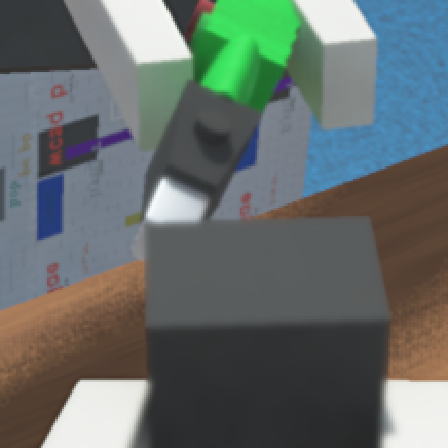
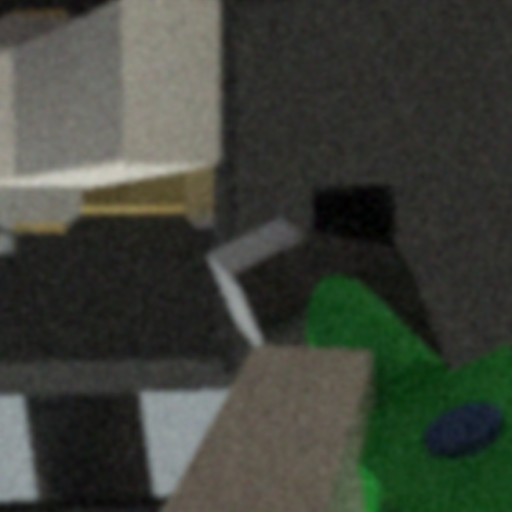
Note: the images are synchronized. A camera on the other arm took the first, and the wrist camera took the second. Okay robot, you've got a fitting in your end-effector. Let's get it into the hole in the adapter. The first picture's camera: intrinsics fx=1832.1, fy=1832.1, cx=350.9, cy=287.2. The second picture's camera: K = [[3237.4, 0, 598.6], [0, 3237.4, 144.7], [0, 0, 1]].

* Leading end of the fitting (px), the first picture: (161, 246)
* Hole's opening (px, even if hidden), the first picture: (236, 310)
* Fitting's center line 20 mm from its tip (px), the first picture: (204, 142)
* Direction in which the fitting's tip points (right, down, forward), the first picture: [-0.14, 0.55, -0.82]
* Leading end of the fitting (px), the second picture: (260, 270)
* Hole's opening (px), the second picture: (353, 226)
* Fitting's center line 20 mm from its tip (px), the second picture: (374, 391)
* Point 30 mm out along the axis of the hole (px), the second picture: (402, 397)
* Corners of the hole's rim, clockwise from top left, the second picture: (312, 186), (396, 185), (394, 265), (311, 266)
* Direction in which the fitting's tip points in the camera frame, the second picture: [-0.38, -0.27, 0.88]
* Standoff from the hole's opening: 13.0 mm
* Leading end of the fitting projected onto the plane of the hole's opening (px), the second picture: (248, 203)
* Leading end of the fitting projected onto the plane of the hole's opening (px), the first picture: (163, 326)

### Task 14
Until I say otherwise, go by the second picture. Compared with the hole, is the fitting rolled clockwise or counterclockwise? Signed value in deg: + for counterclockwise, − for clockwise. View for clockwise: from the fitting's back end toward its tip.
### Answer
22

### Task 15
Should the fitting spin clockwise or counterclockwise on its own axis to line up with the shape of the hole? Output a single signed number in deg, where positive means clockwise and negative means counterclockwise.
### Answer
22

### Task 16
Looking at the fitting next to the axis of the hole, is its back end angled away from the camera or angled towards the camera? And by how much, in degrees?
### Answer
4 degrees away

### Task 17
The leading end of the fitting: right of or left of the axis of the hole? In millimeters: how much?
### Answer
5.9 mm left

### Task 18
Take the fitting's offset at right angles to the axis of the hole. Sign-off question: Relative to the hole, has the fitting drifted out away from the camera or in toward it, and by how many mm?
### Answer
In toward the camera, 2.9 mm

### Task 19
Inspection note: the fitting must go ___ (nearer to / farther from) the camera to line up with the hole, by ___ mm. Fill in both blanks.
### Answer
Farther from, 2.9 mm

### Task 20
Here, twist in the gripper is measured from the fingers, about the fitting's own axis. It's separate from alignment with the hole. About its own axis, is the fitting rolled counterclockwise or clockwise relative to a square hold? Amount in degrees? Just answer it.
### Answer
22 degrees counterclockwise

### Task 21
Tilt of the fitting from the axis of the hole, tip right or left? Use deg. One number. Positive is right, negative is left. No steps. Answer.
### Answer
-13

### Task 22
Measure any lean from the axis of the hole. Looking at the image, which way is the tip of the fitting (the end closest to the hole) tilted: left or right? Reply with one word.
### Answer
left
